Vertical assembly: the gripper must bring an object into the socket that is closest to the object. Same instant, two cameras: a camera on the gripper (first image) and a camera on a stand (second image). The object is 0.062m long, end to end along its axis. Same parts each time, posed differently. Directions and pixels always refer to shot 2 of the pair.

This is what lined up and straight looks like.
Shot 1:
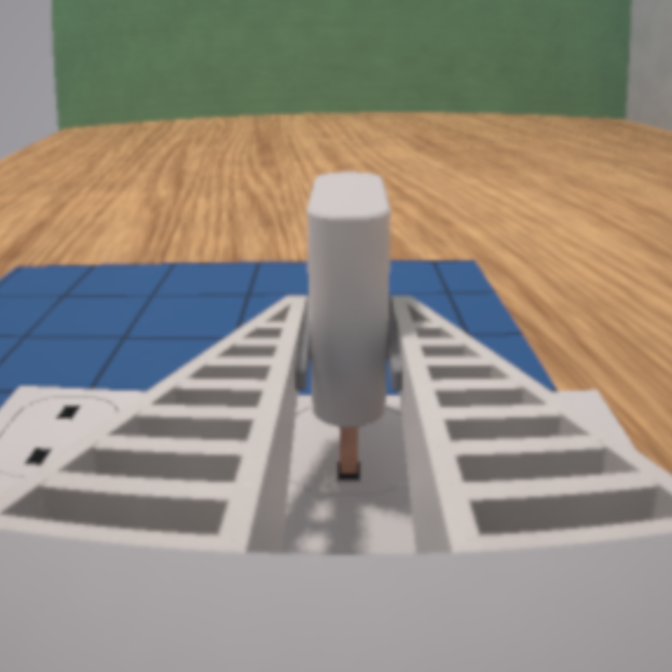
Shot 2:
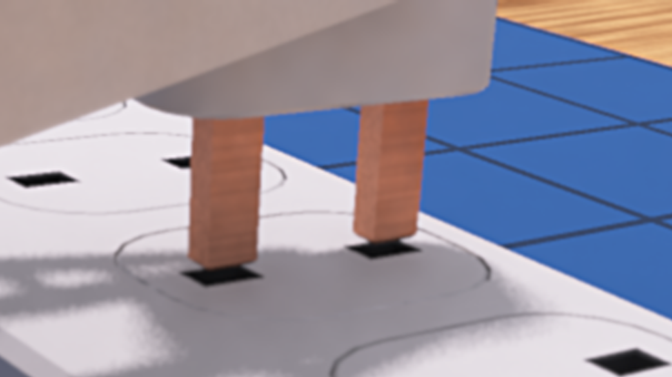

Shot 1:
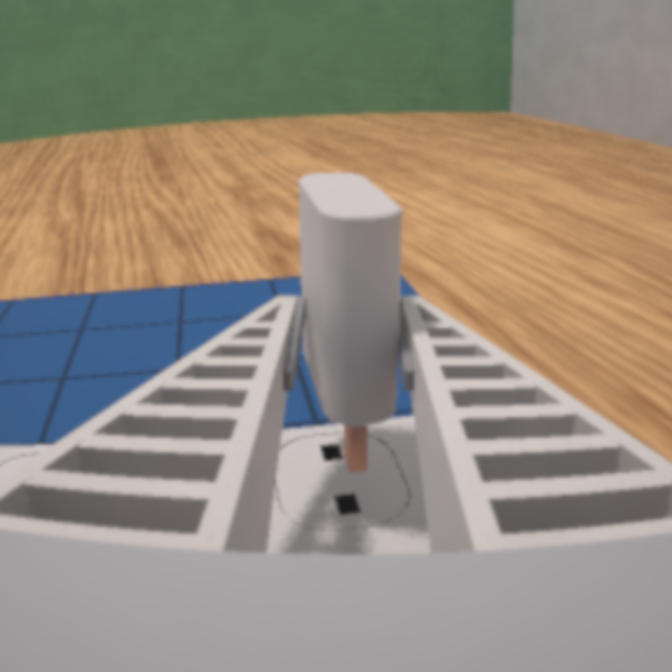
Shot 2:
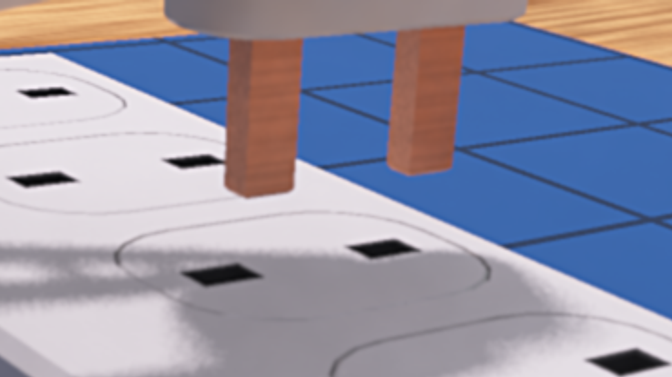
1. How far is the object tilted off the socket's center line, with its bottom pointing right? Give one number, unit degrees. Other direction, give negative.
0.0
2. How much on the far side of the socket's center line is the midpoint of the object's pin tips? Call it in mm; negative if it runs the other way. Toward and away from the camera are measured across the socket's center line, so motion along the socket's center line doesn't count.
0
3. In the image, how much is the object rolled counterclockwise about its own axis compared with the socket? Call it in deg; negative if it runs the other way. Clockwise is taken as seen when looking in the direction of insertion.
1.0

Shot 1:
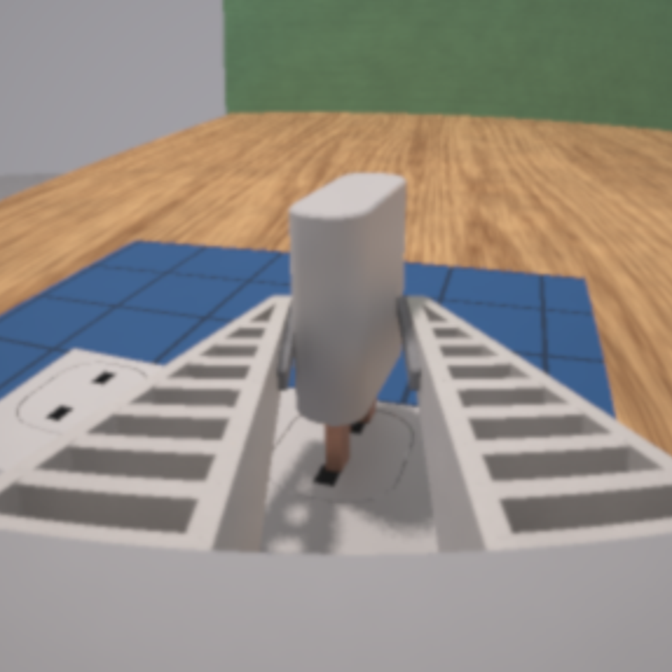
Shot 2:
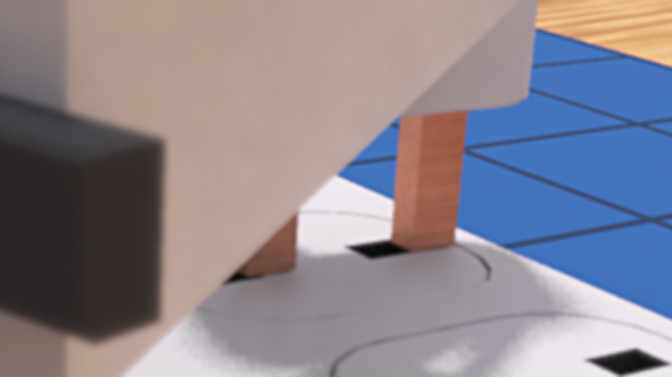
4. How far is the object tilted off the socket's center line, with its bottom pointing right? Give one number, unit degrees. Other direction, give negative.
0.0
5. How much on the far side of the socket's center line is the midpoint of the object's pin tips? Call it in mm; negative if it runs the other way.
2
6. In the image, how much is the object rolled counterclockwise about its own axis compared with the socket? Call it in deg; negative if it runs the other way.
-1.7

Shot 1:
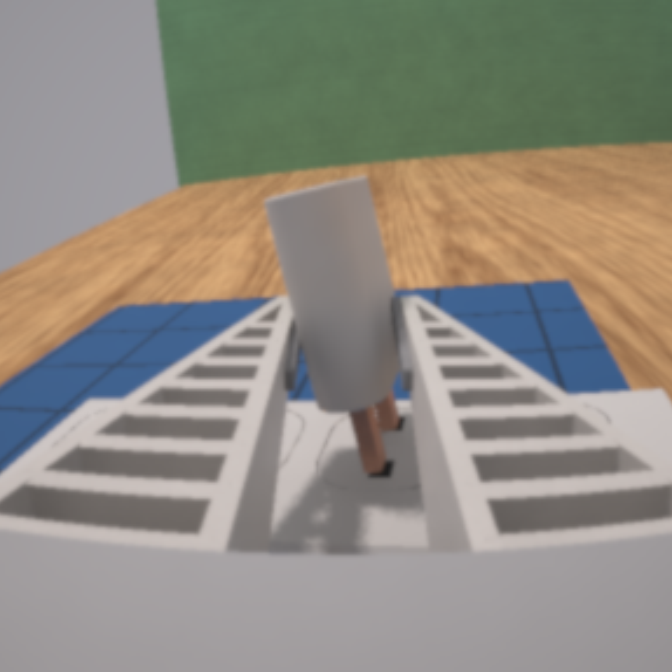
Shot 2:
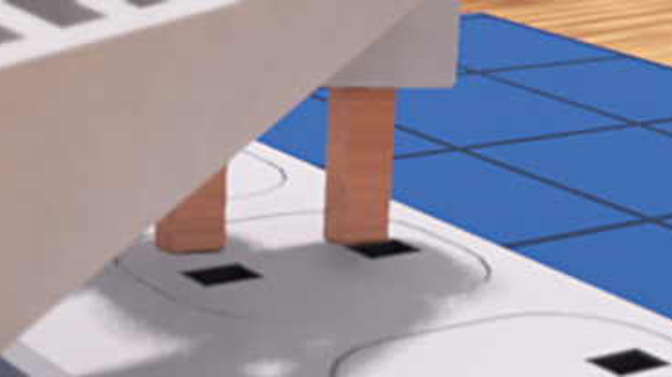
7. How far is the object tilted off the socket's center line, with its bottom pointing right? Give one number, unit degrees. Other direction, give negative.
1.1
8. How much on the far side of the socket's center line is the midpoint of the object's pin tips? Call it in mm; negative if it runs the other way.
-2
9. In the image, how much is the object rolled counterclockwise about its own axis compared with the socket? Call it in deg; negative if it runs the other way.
-0.2

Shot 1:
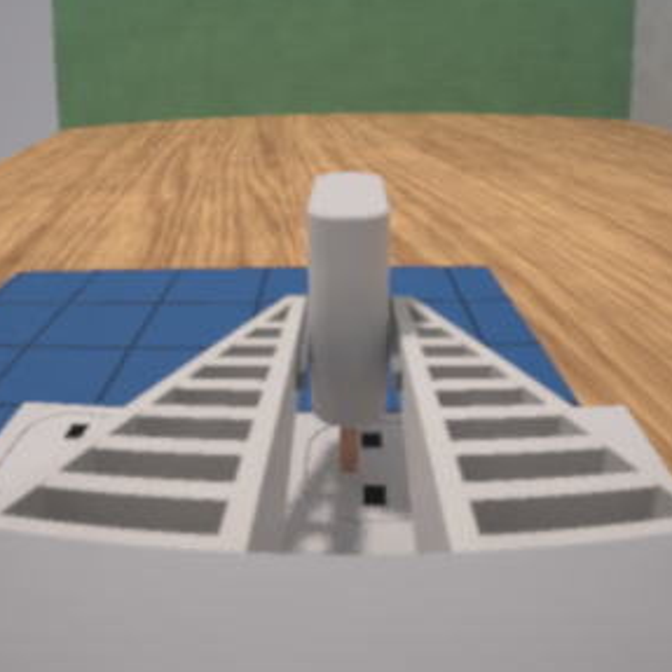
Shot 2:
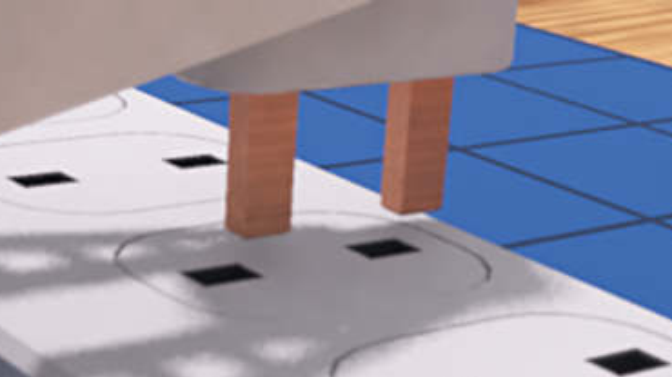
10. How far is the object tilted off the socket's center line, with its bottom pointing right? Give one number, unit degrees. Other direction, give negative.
0.0
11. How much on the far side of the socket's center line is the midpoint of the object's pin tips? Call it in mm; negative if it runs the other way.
10
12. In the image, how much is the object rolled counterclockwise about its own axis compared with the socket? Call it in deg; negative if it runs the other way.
0.0
